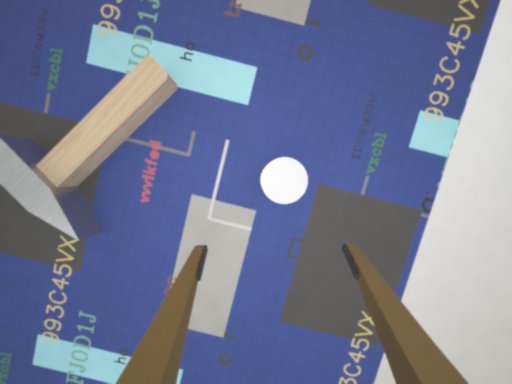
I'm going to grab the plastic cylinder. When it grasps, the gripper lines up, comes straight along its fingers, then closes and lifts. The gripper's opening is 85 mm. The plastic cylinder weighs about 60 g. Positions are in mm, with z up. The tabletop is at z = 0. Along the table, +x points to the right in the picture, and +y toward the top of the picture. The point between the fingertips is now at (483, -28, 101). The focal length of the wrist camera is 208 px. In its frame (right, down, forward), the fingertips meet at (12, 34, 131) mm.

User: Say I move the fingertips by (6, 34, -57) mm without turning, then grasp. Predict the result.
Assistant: It's held firmly, and lifts cleanly.

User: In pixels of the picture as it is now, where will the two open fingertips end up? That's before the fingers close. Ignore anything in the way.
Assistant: (229, 188) and (324, 187)

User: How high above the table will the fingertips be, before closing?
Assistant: 44 mm
